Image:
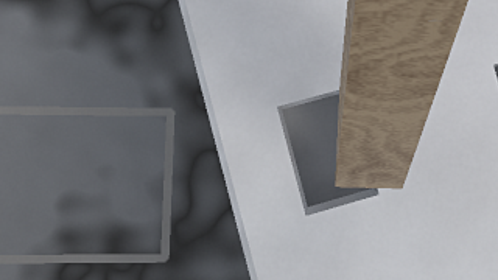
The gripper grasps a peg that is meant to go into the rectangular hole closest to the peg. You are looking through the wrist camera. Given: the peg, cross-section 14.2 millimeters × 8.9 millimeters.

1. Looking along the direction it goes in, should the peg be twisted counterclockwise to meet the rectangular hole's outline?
Yes.
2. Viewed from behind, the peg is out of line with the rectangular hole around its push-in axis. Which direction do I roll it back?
Counterclockwise
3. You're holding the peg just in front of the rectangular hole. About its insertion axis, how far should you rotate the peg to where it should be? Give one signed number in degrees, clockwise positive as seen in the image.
-18°
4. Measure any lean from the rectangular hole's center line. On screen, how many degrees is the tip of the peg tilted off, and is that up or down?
17°, down
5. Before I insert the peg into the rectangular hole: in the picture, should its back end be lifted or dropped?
Dropped
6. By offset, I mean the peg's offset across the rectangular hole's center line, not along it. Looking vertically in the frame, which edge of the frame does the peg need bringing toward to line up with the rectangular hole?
The bottom edge
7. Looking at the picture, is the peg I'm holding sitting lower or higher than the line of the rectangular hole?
higher
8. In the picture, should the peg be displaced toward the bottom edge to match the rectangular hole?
Yes
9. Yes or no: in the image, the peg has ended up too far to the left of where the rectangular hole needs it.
No
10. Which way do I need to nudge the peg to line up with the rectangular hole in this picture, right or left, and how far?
Left, 6 mm
